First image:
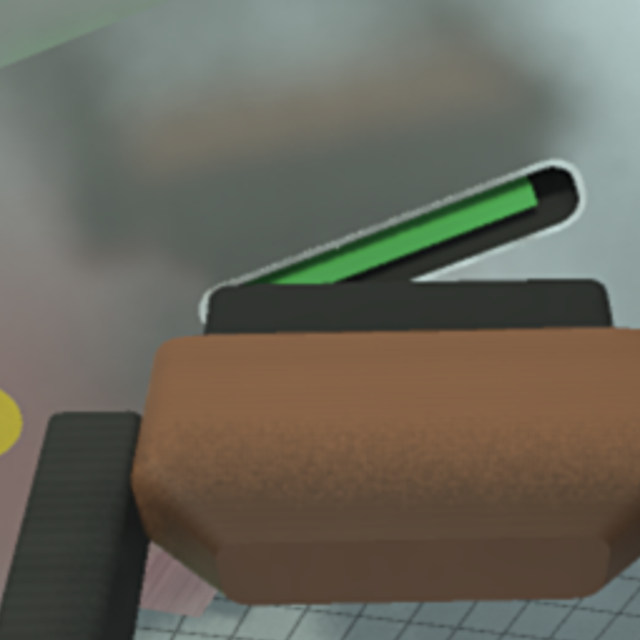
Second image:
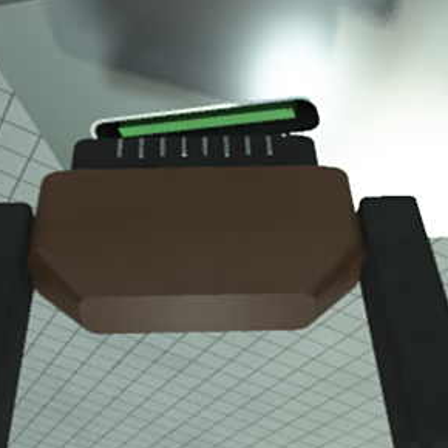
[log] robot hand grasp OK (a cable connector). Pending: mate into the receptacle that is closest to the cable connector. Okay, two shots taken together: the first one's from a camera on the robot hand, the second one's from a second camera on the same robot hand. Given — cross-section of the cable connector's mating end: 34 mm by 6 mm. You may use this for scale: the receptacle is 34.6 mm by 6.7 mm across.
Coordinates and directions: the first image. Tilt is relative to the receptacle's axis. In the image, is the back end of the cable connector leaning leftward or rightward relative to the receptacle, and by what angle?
Leftward, 10°
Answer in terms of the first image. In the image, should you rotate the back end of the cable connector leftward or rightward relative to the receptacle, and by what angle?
Rightward, 10°
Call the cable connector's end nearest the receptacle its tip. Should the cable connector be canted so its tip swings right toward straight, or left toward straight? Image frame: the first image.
Left
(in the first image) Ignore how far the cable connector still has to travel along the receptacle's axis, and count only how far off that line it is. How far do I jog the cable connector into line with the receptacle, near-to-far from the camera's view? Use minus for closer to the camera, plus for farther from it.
-1 mm
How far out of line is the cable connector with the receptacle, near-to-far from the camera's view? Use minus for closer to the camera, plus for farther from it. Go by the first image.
+1 mm
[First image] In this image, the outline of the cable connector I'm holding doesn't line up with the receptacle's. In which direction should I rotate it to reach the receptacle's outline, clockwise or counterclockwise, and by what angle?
Counterclockwise, 17°.
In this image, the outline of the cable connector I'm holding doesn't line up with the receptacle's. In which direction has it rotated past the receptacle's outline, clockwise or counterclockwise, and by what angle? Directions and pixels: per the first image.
Clockwise, 17°.
